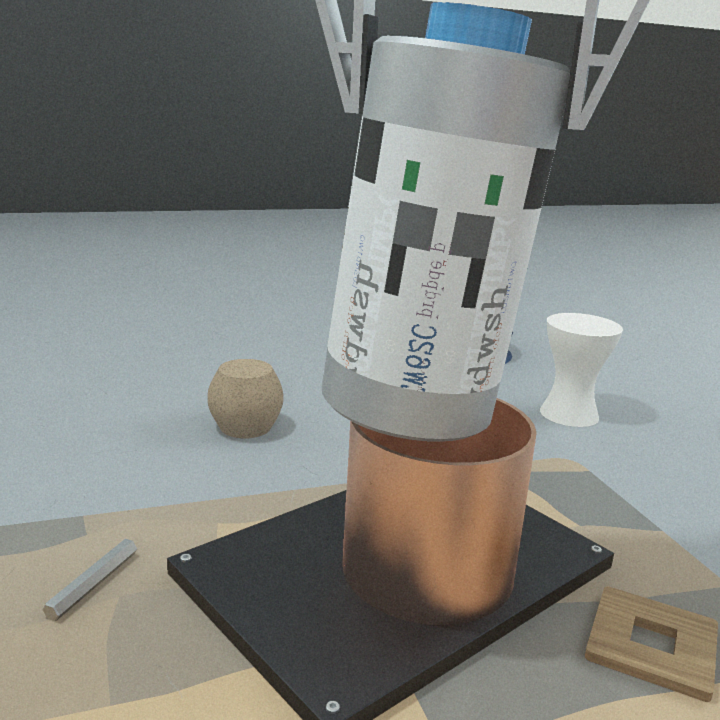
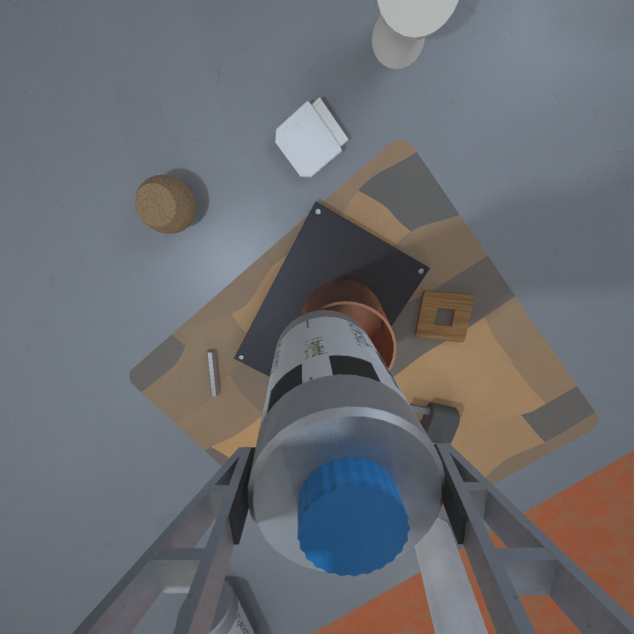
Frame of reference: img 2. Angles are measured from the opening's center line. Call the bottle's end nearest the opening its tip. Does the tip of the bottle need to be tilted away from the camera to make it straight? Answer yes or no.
no

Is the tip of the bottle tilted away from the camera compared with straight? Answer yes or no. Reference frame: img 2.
yes

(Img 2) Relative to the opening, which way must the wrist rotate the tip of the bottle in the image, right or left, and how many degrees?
Right, 5 degrees

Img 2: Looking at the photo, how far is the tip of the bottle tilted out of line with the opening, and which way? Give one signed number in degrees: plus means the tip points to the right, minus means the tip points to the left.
-5°

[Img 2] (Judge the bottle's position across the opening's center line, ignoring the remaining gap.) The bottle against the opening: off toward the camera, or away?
away

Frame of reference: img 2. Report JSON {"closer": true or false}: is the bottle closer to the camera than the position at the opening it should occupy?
{"closer": false}

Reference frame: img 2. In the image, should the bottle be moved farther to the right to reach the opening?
Yes

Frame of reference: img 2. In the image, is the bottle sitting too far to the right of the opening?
No

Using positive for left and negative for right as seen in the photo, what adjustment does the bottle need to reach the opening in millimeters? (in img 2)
-14.2 mm
